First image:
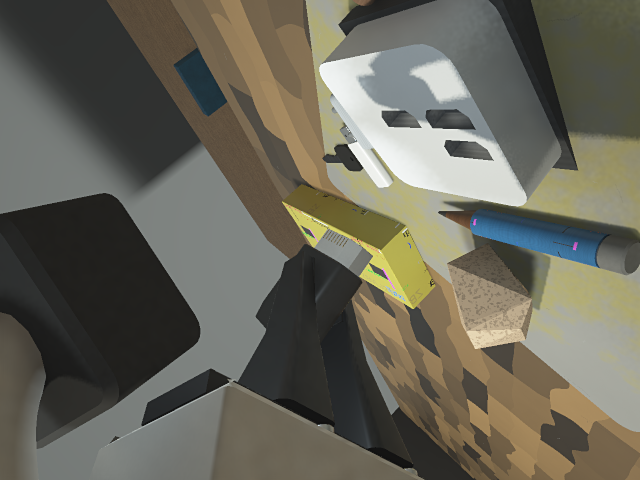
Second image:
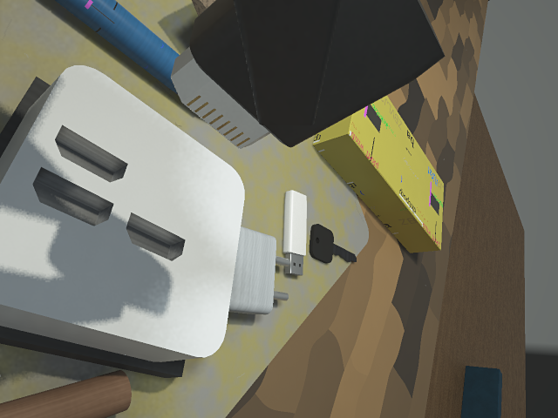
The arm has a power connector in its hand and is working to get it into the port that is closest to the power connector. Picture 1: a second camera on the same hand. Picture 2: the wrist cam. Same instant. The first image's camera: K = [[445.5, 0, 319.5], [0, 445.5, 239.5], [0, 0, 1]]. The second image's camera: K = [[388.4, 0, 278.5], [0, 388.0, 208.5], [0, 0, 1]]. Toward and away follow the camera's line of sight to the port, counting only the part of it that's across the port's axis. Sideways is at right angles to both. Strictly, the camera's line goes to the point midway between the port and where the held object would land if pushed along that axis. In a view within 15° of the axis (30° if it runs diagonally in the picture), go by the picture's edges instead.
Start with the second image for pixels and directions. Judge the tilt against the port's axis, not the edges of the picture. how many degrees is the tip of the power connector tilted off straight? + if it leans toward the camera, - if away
+5°

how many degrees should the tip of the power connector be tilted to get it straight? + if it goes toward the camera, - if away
-5°

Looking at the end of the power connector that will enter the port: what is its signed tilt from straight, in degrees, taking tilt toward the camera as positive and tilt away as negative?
5°

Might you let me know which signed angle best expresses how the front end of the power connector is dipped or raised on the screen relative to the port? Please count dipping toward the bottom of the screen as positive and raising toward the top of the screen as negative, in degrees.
+2°

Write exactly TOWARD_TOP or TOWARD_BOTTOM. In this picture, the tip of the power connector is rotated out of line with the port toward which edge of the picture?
TOWARD_BOTTOM
